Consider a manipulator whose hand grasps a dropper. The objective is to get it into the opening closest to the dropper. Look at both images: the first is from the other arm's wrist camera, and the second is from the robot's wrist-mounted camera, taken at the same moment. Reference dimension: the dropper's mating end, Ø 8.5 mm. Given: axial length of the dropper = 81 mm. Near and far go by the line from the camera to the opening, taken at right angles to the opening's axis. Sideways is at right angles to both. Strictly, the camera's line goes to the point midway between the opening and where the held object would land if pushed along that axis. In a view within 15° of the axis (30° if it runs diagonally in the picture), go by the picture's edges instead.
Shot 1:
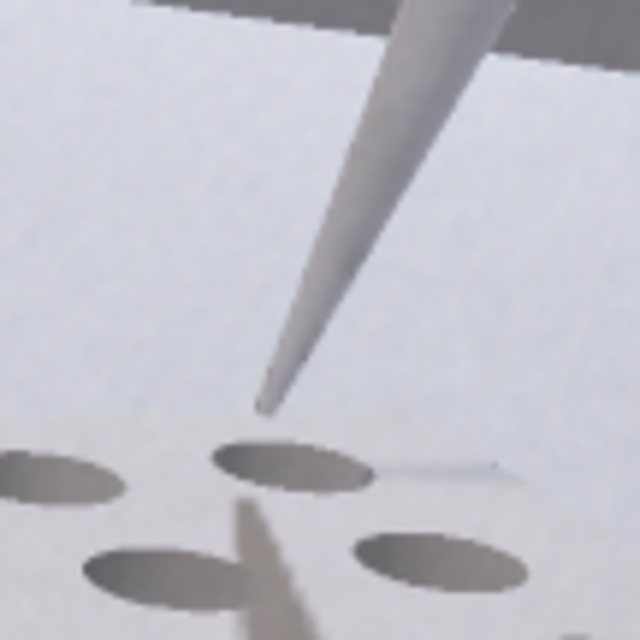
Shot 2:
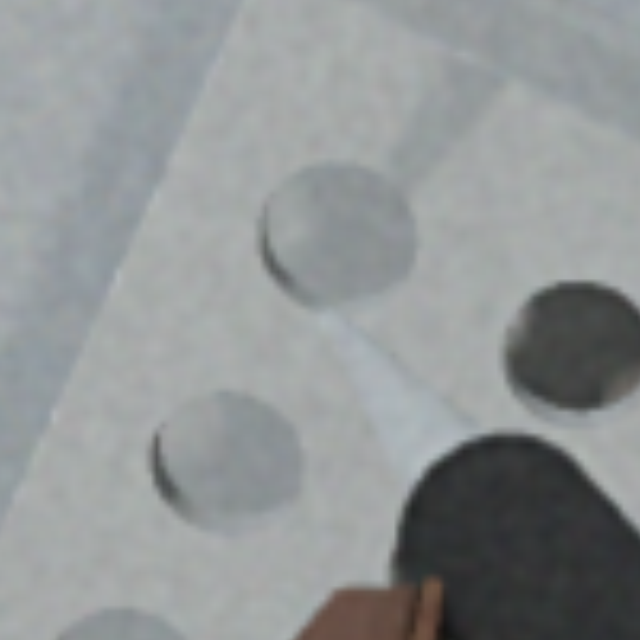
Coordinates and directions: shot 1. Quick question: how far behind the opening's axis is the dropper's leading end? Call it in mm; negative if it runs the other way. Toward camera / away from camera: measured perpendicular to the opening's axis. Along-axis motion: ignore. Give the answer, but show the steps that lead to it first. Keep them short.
Shot 1: leading end at (264, 411), opening at (293, 466)
Shot 2: leading end at (331, 318), opening at (338, 239)
Let g be the gap along the axis, d the offset away from shot 1's camera, and s the offset to the right in shot 1
s ≈ -2.7 mm
In shot 1 it looks 3.8 mm out along the axis: 0.96 g + 0.29 d = 3.8
In shot 2 it looks 1.8 mm across the axis (right is positive): -0.82 d + 0.57 s = 1.8
Solving: g = 5.2 mm, d = -4.1 mm
Answer: -4.1
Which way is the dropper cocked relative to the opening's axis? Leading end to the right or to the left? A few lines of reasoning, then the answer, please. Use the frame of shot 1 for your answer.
Leading end at (264, 411)
30 mm back along its center line: (426, 67)
If it were straight, that would be at (313, 15)
The difference has a component of 117.7 px to the right
At about 14.02 px/mm, that's 117.7 / 14.02 = 8.4 mm
Its back end leans asin(8.4 / 30) = 16° that way, so its leading end points to the left
Answer: left
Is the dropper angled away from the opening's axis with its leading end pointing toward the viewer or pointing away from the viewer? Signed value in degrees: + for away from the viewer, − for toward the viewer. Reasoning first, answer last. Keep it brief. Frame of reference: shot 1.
If it were straight, the dropper would be seen about 74° from end-on
It's seen about 63° from end-on
Its back end leans 74 - 63 = 11° toward the viewer, so its leading end points away from the viewer
Answer: +11
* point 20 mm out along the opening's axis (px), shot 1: (325, 210)
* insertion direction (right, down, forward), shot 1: [-0.11, 0.97, 0.21]
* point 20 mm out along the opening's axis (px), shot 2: (306, 315)
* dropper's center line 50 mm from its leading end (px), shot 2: (526, 566)
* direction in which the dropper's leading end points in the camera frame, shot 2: [-0.34, -0.32, 0.88]
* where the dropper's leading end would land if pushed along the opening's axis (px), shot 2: (338, 298)
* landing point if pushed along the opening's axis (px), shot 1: (256, 477)
